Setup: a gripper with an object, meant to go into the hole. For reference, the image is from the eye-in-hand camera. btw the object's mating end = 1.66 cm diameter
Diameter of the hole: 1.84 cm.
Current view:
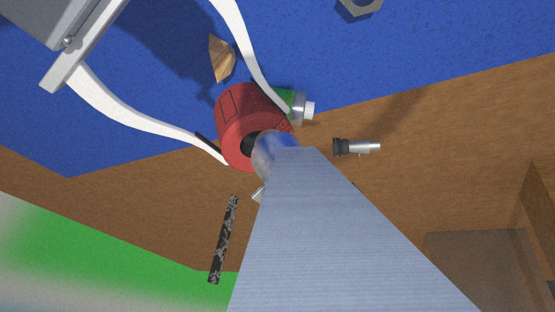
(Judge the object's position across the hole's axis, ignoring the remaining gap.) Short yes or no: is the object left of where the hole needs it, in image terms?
No
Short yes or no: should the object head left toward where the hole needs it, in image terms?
Yes
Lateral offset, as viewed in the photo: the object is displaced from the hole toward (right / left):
Right
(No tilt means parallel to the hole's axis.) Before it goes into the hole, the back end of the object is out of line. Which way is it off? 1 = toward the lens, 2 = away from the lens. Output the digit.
1
